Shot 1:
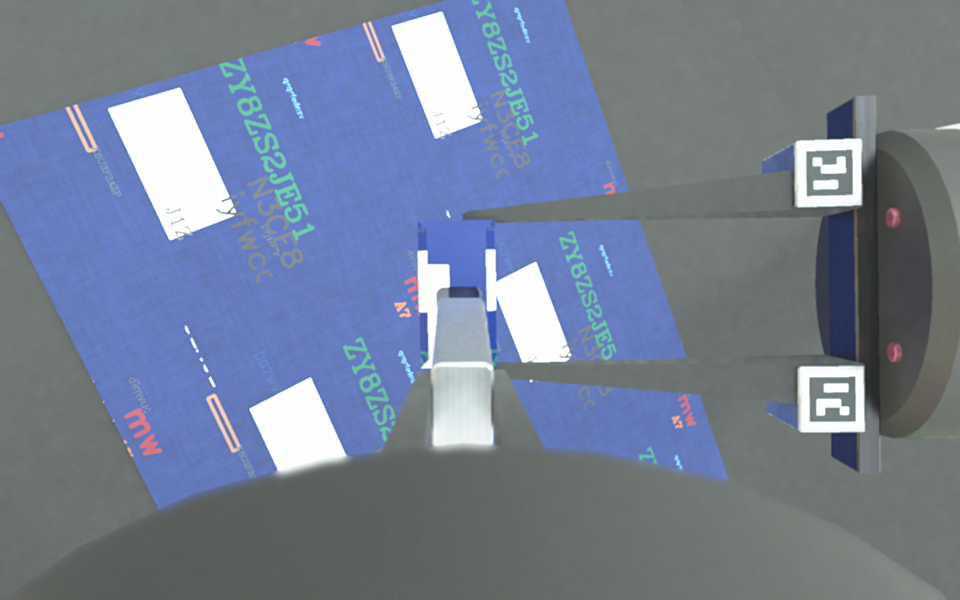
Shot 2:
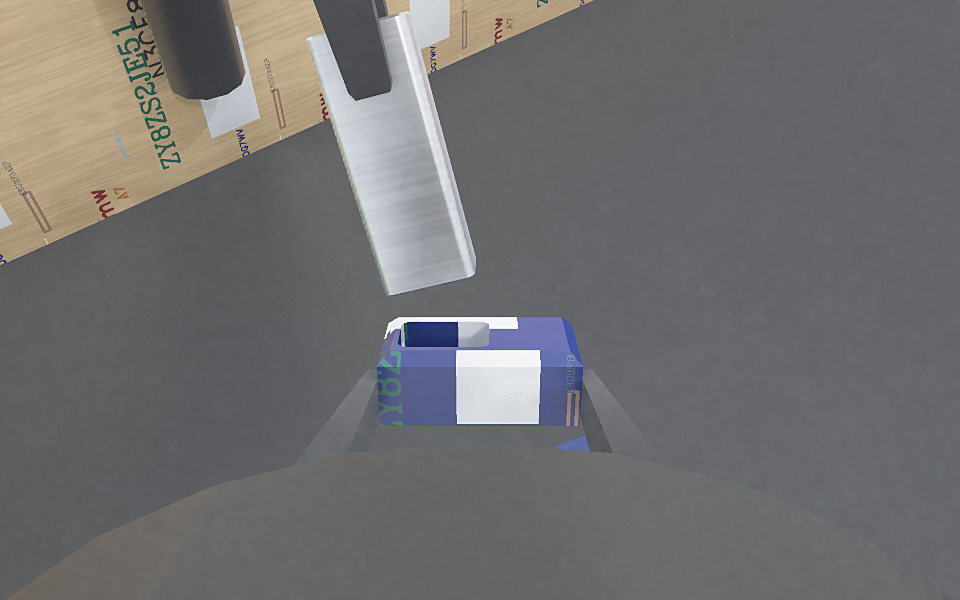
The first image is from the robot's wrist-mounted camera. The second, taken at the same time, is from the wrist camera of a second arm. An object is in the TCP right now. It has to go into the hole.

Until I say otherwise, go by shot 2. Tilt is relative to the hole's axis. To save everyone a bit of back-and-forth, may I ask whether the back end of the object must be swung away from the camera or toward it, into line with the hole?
Toward
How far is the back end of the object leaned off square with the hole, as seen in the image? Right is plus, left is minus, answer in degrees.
-14°
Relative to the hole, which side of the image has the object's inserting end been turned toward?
Right
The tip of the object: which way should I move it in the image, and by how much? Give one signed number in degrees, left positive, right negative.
14°
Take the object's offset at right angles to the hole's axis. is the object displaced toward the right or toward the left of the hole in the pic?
toward the left
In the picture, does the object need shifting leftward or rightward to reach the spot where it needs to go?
It needs shifting rightward.
